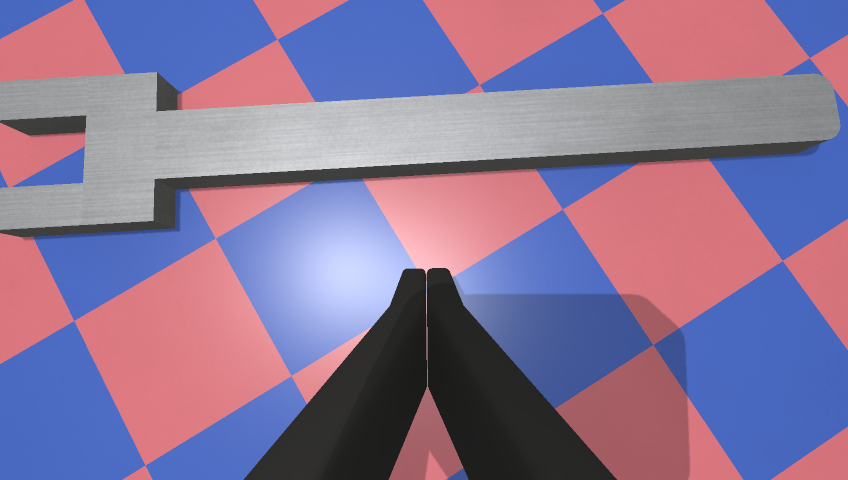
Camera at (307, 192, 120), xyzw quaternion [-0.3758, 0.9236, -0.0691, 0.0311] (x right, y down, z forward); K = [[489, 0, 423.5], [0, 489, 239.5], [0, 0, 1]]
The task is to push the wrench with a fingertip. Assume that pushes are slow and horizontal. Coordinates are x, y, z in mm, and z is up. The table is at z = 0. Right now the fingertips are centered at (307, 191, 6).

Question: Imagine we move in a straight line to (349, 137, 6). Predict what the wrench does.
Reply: It slides, and turns counterclockwise by about 25° (seen from above).

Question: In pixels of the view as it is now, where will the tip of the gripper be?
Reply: (457, 40)

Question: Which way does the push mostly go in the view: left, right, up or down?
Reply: up

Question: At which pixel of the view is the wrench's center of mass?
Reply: (378, 139)

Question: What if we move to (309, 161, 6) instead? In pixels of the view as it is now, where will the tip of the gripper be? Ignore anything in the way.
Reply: (509, 213)
